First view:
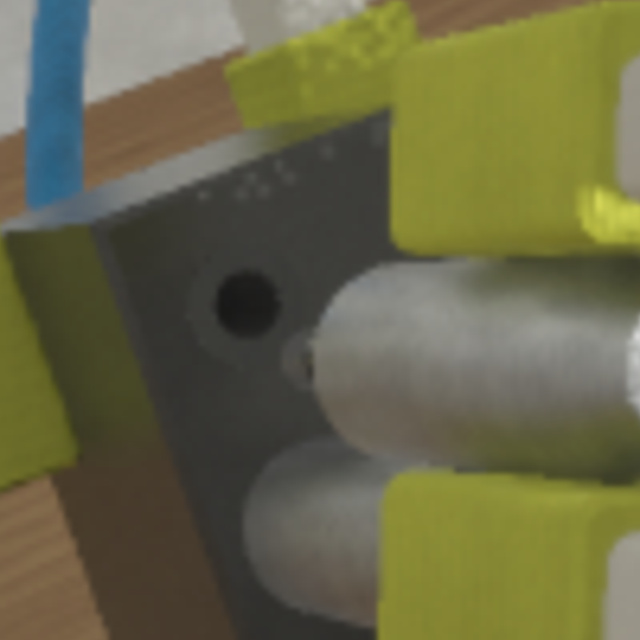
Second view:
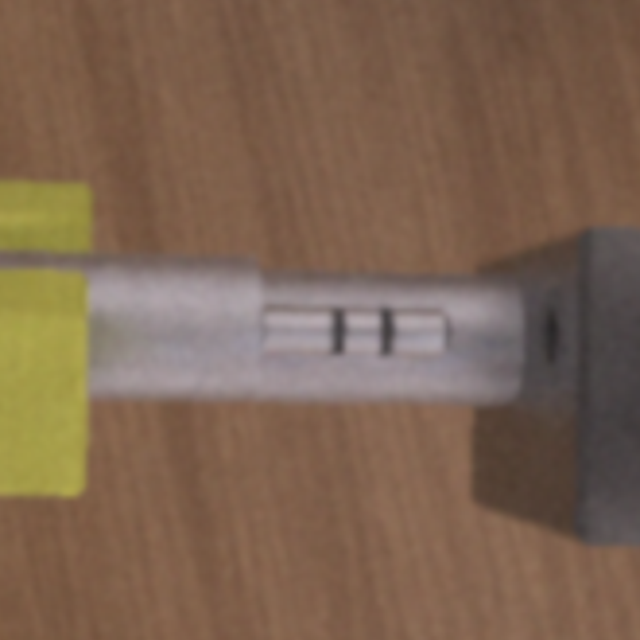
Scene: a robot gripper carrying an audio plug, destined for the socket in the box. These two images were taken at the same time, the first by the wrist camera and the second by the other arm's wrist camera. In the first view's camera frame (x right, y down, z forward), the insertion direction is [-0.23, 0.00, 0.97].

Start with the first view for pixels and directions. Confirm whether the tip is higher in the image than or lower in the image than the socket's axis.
Lower

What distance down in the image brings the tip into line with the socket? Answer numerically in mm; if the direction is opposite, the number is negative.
-3.1

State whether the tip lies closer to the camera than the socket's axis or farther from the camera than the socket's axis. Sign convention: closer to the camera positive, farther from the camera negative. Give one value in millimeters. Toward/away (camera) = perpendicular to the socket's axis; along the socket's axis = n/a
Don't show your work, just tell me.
-1.0

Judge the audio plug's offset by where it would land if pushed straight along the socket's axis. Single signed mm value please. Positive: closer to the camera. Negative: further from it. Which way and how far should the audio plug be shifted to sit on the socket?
1.0

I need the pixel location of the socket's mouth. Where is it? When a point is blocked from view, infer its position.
(247, 304)

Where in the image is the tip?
(307, 359)

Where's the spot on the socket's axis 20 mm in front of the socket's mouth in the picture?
(380, 302)

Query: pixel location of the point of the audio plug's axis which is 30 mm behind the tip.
(542, 366)

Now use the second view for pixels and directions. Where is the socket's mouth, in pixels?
(552, 336)

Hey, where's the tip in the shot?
(447, 332)

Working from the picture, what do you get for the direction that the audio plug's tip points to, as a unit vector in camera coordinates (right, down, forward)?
[0.98, 0.02, 0.21]

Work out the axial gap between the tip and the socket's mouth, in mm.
7.0 mm

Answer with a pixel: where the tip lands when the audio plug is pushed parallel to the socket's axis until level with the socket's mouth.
(541, 334)

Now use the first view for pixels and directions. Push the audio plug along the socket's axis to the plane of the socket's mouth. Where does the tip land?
(263, 358)

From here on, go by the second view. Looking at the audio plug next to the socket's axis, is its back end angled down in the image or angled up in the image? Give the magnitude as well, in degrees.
0 deg

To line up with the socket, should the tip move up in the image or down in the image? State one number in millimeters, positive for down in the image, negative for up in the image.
0.1

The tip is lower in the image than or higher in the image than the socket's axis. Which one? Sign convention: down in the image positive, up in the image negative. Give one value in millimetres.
-0.1
